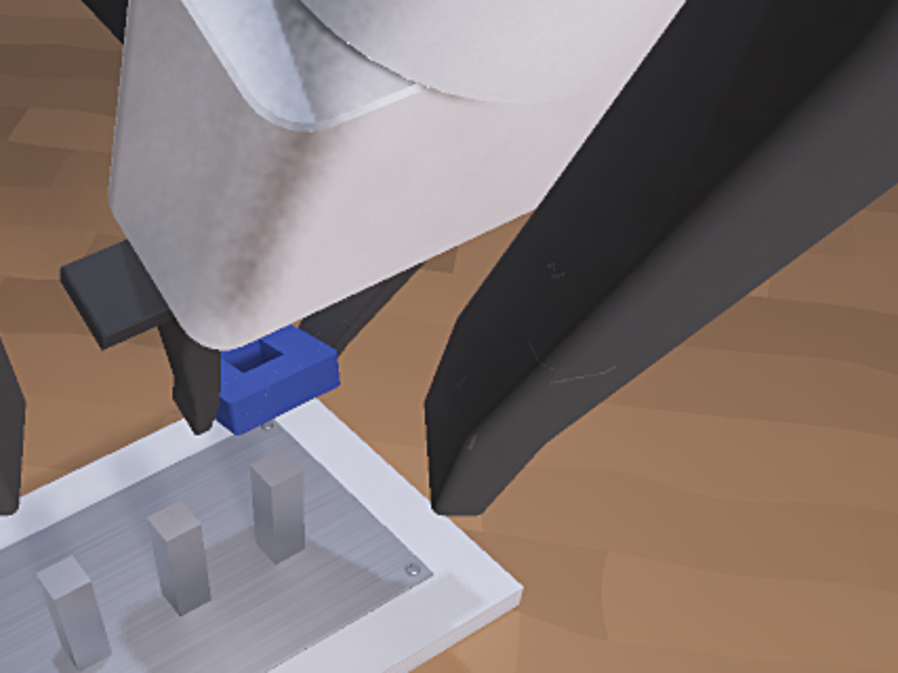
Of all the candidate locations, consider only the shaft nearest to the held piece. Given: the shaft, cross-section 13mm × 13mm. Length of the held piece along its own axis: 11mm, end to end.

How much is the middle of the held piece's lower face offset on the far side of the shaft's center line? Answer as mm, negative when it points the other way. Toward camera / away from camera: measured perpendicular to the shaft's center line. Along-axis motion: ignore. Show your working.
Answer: Lower end at (256, 387), shaft at (276, 467)
Gap along the axis ≈ 37.1 mm
Pushed straight on, it lands at (262, 475)
Its miss has a component of 7.1 px toward the camera
Scale that way ≈ 2.14 px/mm
Offset = 7.1 / 2.14 = 3.3 mm
=> -3.3
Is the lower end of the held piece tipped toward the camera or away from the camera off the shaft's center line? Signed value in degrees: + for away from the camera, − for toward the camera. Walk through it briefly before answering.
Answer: If it were straight, the held piece would be seen about 50° from end-on
It's seen about 60° from end-on
Its back end leans 60 - 50 = 10° away from the camera, so its lower end points toward the camera
=> -10
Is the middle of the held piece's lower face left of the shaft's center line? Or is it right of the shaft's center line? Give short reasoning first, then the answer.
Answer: Lower end at (256, 387), shaft at (276, 467)
Gap along the axis ≈ 37.1 mm
Pushed straight on, it lands at (262, 475)
Its miss has a component of 14.9 px left
Scale that way ≈ 3.01 px/mm
Offset = 14.9 / 3.01 = 5.0 mm
=> left
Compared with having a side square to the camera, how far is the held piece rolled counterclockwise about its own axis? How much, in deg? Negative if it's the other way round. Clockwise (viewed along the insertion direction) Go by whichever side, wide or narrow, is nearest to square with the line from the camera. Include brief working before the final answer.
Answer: Across its lower end, its midline runs from (204, 412) to (307, 363)
Square to the camera, that would run from (196, 399) to (317, 376)
So it's rolled about 27° counterclockwise
=> 27
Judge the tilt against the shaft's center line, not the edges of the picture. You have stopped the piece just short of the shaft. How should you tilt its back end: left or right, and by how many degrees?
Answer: Right, 6°
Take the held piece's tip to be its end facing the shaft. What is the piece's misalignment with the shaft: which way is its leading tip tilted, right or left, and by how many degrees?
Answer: Right, 6 degrees
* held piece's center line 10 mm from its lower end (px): (251, 358)
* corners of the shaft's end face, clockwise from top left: (249, 464), (281, 448), (303, 470), (271, 487)
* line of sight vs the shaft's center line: 45°
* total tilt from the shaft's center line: 11°
